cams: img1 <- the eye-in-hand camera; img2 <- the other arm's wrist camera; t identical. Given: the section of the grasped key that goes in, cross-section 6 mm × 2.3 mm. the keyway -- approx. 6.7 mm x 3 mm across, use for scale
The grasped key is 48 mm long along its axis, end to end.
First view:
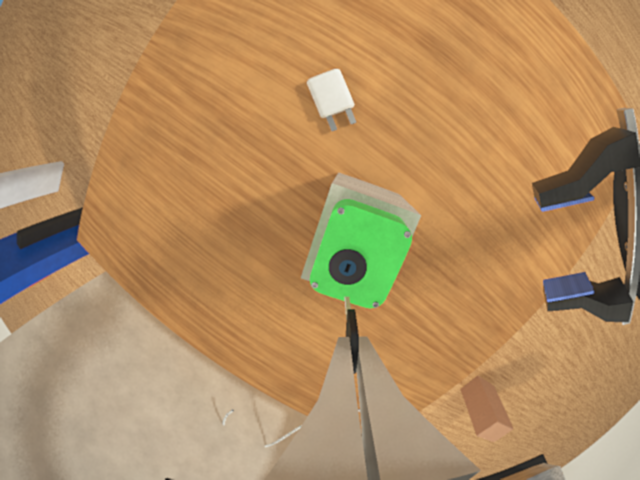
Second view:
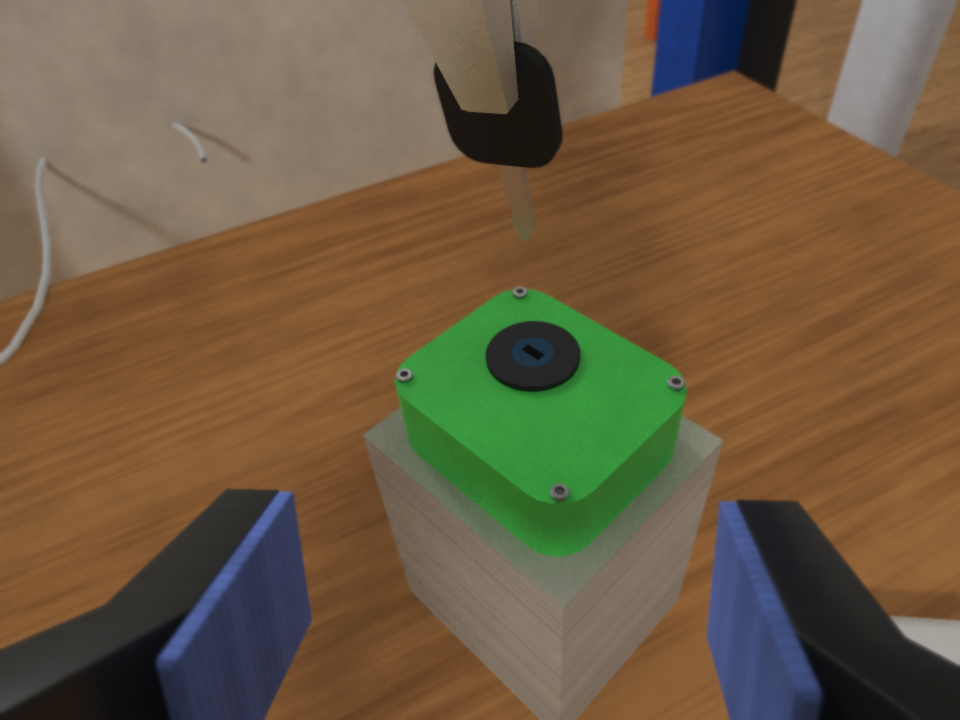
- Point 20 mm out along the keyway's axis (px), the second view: [531, 299]
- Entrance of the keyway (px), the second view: [532, 352]
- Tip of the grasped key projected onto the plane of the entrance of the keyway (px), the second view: [529, 351]
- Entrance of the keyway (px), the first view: [347, 268]
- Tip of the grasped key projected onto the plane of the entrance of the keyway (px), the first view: [348, 269]
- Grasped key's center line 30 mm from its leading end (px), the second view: [502, 127]
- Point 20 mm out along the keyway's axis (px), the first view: [347, 280]
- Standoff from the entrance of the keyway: 40 mm
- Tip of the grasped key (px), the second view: [526, 237]
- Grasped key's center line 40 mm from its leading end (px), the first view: [352, 349]
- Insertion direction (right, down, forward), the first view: [0.10, -0.30, 0.95]

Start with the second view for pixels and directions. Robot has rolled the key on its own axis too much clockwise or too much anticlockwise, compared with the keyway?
anticlockwise

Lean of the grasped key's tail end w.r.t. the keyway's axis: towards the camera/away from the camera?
Towards
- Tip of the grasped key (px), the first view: [346, 297]

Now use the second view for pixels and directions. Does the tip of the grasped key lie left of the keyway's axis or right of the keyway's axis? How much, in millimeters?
Left, 1 mm

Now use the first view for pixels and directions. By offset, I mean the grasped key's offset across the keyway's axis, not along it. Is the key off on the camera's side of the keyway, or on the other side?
the other side
